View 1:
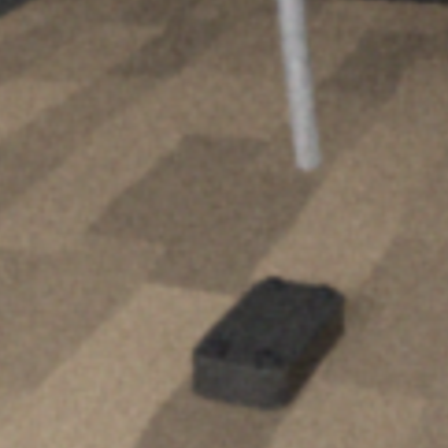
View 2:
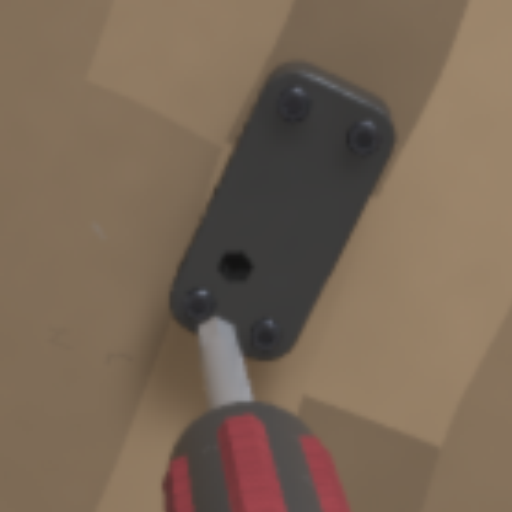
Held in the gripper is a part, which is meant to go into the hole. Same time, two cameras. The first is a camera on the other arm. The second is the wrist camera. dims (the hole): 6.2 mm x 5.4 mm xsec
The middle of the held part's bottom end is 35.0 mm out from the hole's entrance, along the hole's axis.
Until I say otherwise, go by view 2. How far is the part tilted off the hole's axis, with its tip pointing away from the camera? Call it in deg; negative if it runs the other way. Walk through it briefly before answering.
Tip at (215, 335)
50 mm back along its center line: (243, 464)
If it were straight, that would be at (184, 476)
The difference has a component of 22.6 px towards the camera
At about 7.53 px/mm, that's 22.6 / 7.53 = 3.0 mm
Its tail end leans asin(3.0 / 50) = 3° that way, so its tip points away from the camera
=> 3
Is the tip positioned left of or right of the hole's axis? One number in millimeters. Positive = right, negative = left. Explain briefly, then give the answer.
Tip at (215, 335), hole at (235, 267)
Gap along the axis ≈ 35.0 mm
Pushed straight in, it lands at (231, 265)
Its miss has a component of 4.6 px left
Scale that way ≈ 5.89 px/mm
Offset = 4.6 / 5.89 = 0.8 mm
=> -0.8
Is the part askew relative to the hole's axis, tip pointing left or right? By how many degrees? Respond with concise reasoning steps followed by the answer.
Tip at (215, 335)
50 mm back along its center line: (243, 464)
If it were straight, that would be at (184, 476)
The difference has a component of 55.4 px right
At about 8.32 px/mm, that's 55.4 / 8.32 = 6.7 mm
Its tail end leans asin(6.7 / 50) = 8° that way, so its tip points left
=> Left, 8°
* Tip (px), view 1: (308, 166)
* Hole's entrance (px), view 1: (300, 306)
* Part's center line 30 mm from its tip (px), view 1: (294, 37)
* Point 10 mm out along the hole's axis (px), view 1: (301, 267)
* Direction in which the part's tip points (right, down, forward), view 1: [0.15, 0.88, 0.45]
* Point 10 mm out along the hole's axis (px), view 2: (231, 285)
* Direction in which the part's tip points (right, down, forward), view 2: [-0.12, -0.36, 0.92]
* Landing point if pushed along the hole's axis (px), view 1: (303, 307)
